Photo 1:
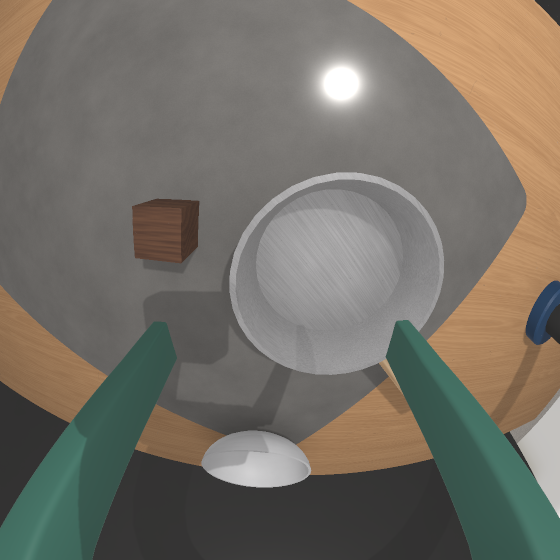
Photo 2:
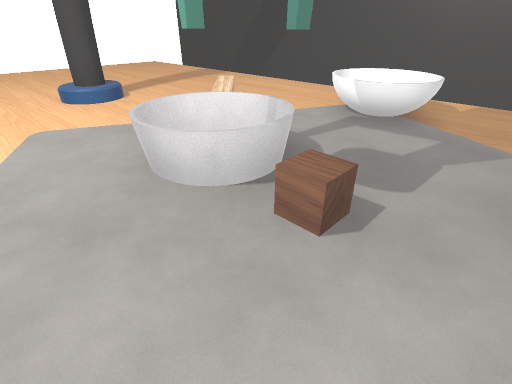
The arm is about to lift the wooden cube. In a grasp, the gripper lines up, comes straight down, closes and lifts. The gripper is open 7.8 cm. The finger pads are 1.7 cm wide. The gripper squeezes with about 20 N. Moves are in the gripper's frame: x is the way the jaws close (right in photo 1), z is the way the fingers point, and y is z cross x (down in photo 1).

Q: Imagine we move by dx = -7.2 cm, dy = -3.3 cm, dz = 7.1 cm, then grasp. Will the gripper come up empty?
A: No

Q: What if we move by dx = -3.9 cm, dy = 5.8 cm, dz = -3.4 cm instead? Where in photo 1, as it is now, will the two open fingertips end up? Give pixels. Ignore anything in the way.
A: [115, 468] and [281, 496]

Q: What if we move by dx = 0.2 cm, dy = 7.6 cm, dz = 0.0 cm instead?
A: [215, 445] and [356, 443]

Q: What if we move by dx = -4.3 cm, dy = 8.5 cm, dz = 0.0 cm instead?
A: [149, 440] and [274, 454]

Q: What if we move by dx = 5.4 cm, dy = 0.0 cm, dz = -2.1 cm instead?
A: [337, 392] and [519, 357]

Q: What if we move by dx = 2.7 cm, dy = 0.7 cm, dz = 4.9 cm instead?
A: [257, 295] and [398, 293]

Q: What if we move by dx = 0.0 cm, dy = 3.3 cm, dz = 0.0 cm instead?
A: [192, 399] and [371, 398]

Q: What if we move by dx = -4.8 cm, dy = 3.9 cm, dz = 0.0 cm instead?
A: [110, 392] and [260, 411]

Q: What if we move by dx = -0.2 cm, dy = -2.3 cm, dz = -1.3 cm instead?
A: [133, 302] and [420, 301]
